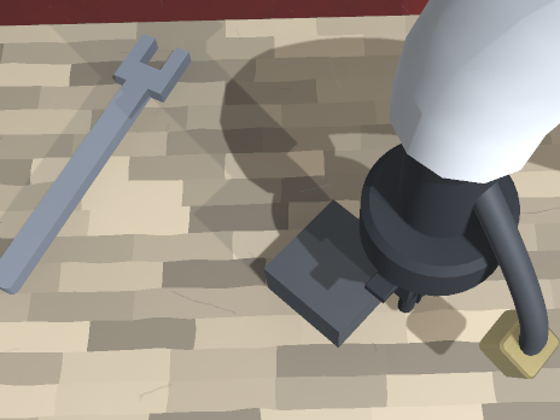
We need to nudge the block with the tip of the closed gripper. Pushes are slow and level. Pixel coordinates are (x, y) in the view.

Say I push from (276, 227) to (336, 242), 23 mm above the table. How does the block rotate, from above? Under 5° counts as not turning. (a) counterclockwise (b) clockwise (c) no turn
b
